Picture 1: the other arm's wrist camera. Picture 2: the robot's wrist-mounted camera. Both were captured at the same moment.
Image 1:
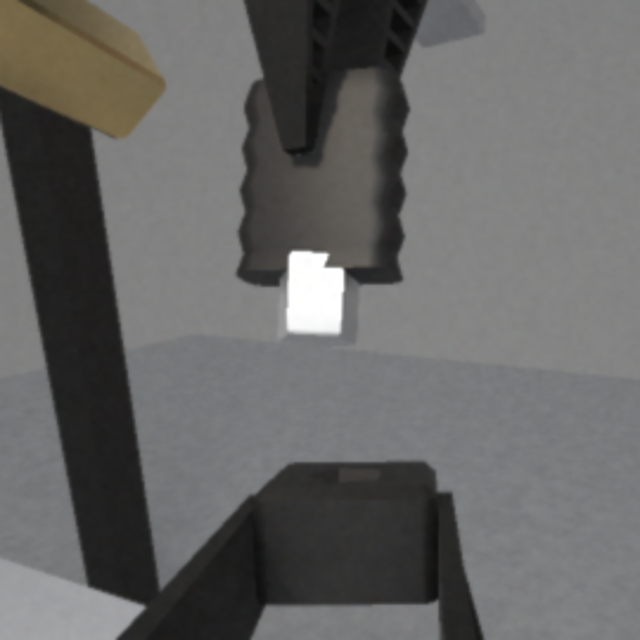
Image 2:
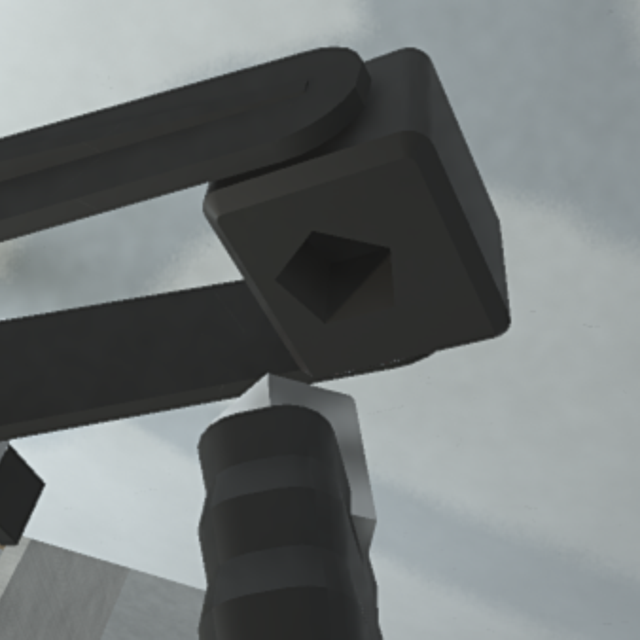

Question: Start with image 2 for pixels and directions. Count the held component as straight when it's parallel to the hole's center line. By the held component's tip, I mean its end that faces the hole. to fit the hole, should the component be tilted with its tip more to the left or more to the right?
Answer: right

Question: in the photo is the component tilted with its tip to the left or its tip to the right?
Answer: left

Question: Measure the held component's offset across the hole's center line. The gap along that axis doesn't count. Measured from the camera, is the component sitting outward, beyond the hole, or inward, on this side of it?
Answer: Inward

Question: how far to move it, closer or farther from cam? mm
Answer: farther, 3.4 mm

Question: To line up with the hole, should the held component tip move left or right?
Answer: right

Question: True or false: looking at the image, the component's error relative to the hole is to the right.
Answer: False

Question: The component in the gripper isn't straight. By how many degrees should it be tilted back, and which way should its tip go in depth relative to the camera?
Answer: 3°, tip toward the camera

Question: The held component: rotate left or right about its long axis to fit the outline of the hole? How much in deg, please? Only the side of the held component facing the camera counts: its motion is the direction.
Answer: 13° left

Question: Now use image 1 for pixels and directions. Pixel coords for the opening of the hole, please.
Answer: [346, 475]

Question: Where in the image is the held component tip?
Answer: [316, 340]

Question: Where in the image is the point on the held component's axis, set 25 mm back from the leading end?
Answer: [321, 225]

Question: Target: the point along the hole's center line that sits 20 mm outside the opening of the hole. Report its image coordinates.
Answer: [343, 385]

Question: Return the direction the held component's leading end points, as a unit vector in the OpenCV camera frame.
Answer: [-0.04, 1.00, -0.04]

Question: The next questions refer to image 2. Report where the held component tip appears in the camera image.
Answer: [284, 424]

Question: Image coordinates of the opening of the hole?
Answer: [339, 278]

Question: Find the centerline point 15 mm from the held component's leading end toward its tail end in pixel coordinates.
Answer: [295, 538]

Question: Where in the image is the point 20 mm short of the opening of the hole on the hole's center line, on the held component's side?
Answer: [328, 385]

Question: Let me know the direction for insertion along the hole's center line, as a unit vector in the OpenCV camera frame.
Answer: [0.14, -0.59, 0.79]

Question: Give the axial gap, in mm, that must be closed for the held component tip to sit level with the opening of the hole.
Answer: 29.8 mm

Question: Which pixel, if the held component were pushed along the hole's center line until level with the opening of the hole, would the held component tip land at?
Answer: [308, 256]

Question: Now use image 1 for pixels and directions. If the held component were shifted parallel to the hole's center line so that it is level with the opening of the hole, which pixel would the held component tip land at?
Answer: [321, 477]

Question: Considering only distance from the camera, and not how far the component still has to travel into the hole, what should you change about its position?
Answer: Move it farther from the camera

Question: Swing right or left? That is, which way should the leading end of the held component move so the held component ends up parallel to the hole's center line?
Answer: right
